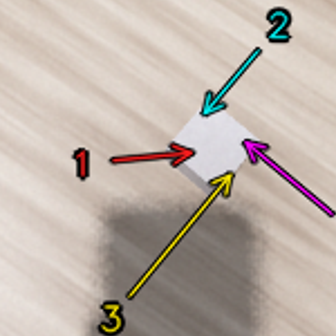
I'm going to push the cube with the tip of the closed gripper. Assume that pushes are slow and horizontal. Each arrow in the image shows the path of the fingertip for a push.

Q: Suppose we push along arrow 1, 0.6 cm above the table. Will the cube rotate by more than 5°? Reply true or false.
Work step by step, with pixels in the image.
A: The push goes from (113, 160) to (191, 153).
In the image, it goes mostly right.
The center of mass is at (210, 149).
The push's line passes through the center of mass.
Pushing right, through the center of mass, slides it with almost no turn.
Answer: false
